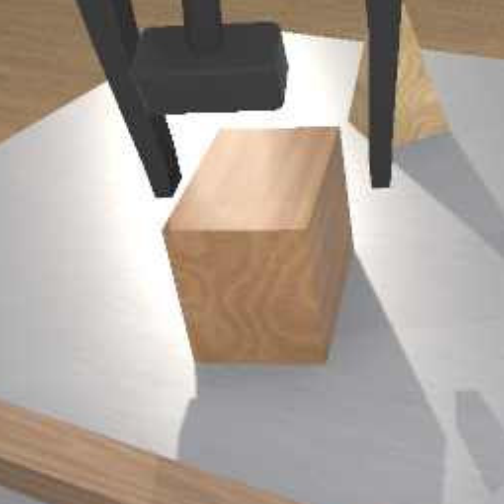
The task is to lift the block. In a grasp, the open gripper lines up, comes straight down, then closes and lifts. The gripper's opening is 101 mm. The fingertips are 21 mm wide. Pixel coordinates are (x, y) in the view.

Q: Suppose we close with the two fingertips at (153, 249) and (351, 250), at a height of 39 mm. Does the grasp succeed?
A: Yes.
